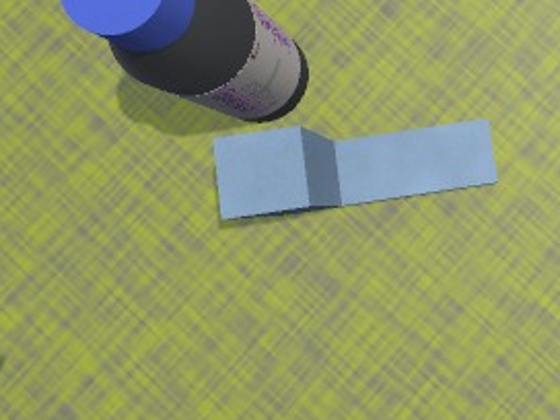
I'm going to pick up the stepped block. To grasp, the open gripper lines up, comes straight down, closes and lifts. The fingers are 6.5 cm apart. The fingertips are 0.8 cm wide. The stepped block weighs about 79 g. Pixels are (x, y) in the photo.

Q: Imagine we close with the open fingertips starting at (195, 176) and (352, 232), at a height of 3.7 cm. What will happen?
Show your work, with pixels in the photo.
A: Way in: clear.
The fingers overlap it by 3.5 cm from their tips.
They meet a corner or a slope.
That's too steep for friction to hold.
Answer: It slips out as the fingers close.
